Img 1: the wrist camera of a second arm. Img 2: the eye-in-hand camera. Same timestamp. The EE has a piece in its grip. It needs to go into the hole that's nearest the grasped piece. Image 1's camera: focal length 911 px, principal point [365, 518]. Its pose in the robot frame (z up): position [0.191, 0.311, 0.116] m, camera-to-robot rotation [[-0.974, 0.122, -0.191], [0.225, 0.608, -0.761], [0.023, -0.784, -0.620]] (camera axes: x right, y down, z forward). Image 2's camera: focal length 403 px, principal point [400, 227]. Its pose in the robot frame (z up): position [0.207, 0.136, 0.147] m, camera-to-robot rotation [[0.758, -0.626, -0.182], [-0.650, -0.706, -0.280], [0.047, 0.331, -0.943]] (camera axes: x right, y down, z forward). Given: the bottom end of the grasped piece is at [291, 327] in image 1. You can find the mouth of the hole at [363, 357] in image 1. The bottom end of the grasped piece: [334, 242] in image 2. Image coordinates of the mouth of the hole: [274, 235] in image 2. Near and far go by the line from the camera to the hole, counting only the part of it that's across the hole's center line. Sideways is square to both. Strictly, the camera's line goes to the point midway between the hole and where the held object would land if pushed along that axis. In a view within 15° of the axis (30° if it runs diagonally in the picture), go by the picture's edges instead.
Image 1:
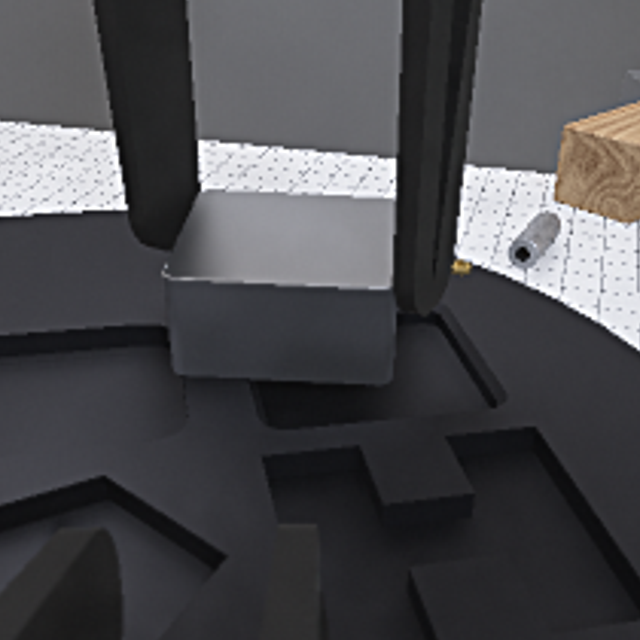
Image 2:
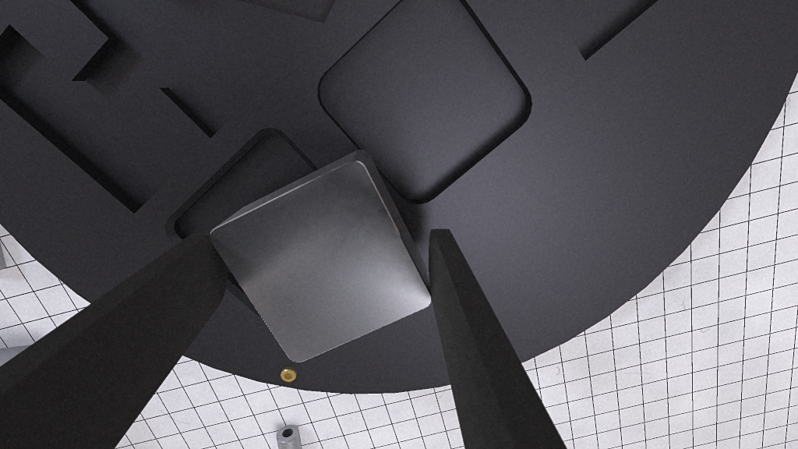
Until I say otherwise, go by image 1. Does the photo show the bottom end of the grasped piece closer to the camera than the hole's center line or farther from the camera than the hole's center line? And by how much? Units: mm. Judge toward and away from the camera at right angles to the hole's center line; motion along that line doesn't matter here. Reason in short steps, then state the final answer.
Image 1: leading end at [291, 327], hole at [363, 357]
Image 2: leading end at [334, 242], hole at [274, 235]
Let g be the gap along the axis, d the offset away from image 1's camera, and s the offset to the right in image 1
s ≈ -17.1 mm
In image 1 it looks 6.8 mm out along the axis: 0.88 g + 0.47 d + 0.02 s = 6.8
In image 2 it looks 18.3 mm across the axis (right is positive): 0.92 d - 0.39 s = 18.3
Solving: g = 1.4 mm, d = 12.6 mm
Final answer: 12.6 mm farther
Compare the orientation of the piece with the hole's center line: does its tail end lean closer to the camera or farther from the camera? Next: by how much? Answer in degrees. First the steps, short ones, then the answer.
If it were straight, the piece would be seen about 63° from end-on
It's seen about 61° from end-on
Its tail end leans 63 - 61 = 2° closer to the camera, so its leading end points farther from the camera
Final answer: 2 degrees closer
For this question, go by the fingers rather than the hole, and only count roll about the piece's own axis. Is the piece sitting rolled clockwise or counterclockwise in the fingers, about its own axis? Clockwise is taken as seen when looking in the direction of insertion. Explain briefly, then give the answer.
Across its leading end, its midline runs from [190, 322] to [393, 332]
Square in the fingers, that would run from [207, 302] to [382, 354]
So it's rolled about 25° counterclockwise
Final answer: counterclockwise
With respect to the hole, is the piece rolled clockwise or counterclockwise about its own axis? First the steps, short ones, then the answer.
Across its leading end, its midline runs from [190, 322] to [393, 332]
Matched to the hole, that would run from [189, 335] to [390, 319]
So it's rolled about 15° clockwise
Final answer: clockwise
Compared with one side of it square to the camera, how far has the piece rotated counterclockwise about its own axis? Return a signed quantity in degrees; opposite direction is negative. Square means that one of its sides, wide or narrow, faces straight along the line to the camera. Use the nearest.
-6
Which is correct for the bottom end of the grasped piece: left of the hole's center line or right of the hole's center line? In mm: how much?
17.1 mm left
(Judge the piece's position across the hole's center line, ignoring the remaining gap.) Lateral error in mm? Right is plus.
-17.1 mm
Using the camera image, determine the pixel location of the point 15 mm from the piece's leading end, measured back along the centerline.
[290, 270]
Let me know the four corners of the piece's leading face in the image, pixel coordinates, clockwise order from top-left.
[207, 277], [394, 286], [392, 386], [170, 376]
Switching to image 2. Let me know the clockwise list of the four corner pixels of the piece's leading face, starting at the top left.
[235, 211], [365, 145], [429, 271], [308, 326]
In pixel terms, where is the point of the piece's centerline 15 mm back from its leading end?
[328, 258]
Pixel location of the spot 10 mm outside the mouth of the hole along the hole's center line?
[266, 246]
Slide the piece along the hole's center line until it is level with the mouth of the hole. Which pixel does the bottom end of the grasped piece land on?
[335, 240]
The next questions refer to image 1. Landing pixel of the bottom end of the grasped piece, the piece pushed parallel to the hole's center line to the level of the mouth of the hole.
[292, 332]
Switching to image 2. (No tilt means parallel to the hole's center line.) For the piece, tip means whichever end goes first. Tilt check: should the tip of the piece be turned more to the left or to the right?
left
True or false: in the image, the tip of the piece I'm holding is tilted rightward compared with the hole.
True
